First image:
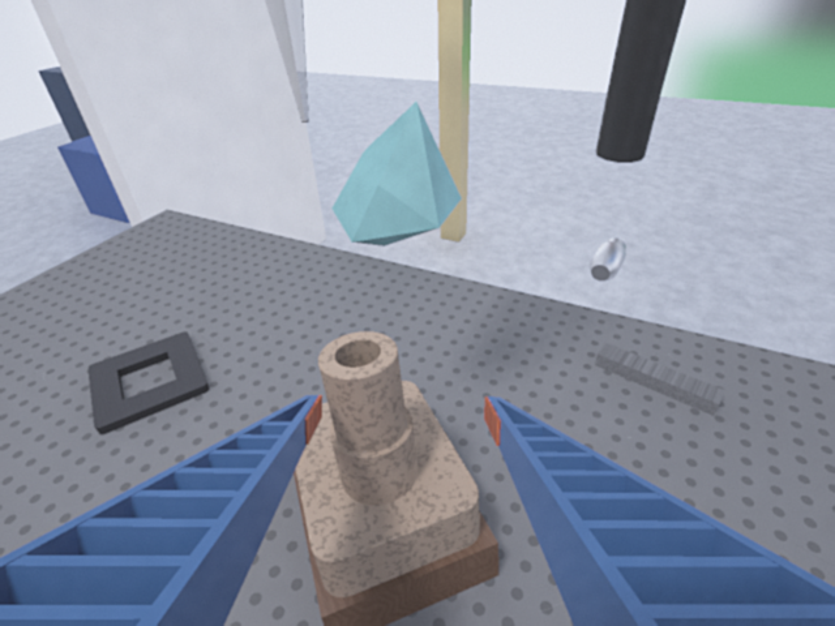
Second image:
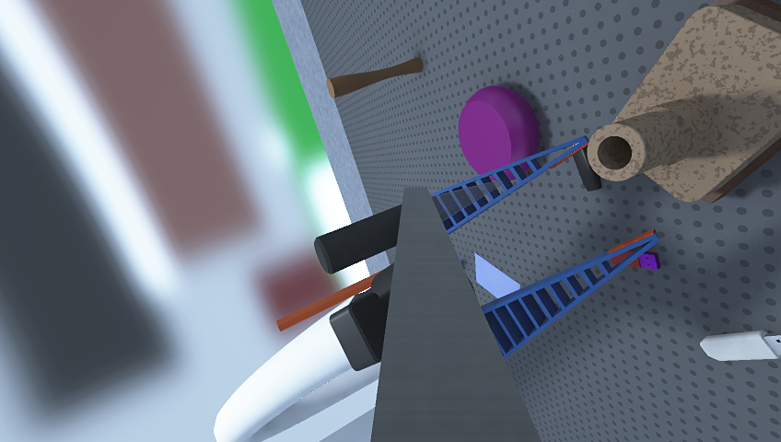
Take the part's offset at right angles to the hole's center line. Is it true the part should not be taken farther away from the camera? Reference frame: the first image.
Yes
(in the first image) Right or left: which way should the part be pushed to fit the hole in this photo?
It should be pushed to the right.
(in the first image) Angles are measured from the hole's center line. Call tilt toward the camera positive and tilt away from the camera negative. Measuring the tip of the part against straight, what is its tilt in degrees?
-4°
